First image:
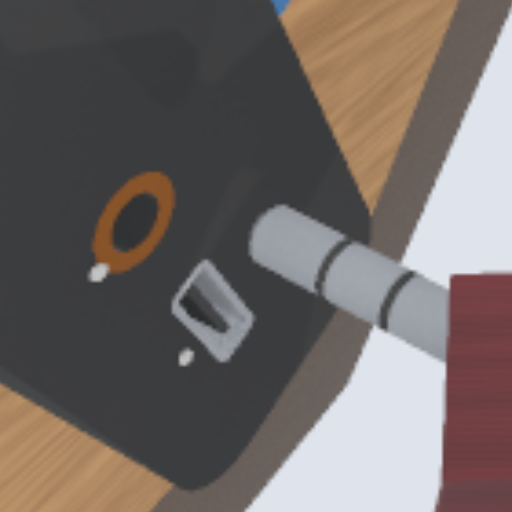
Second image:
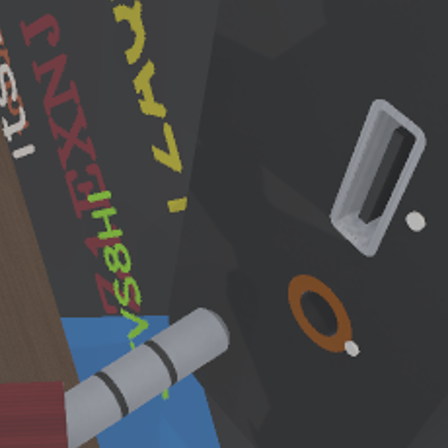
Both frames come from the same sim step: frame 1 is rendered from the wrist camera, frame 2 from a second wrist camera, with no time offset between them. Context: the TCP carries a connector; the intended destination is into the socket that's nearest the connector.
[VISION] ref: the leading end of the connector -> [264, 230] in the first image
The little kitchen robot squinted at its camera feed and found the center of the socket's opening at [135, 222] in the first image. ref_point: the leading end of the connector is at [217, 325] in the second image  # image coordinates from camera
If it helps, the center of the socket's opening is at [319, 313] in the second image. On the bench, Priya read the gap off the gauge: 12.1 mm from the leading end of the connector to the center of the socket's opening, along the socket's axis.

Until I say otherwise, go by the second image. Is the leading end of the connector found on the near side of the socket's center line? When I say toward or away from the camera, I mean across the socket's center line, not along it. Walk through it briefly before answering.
The second image: tip at [217, 325], socket at [319, 313]
The first image: tip at [264, 230], socket at [135, 222]
Let g be the gap along the axis, d the offset away from the second image's camera, and s the offset downward in the second image
s ≈ -5.2 mm
In the second image it looks 11.1 mm out along the axis: 0.86 g + 0.51 d + 0.01 s = 11.1
In the first image it looks 11.1 mm out along the axis: 0.84 g - 0.45 d - 0.31 s = 11.1
Solving: g = 12.1 mm, d = 1.5 mm
Answer: no
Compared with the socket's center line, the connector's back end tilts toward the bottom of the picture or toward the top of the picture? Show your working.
Tip at [217, 325]
20 mm back along its center line: [89, 408]
If it were straight, that would be at [86, 402]
The difference has a component of 6.5 px toward the bottom of the picture
At about 8.25 px/mm, that's 6.5 / 8.25 = 0.8 mm
Its back end leans asin(0.8 / 20) = 2° that way, so its tip points toward the top of the picture
Answer: down
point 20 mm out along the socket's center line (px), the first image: [296, 304]
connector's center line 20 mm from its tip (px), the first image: [428, 316]
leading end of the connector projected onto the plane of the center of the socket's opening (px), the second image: [291, 282]
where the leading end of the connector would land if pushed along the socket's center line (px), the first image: [169, 182]
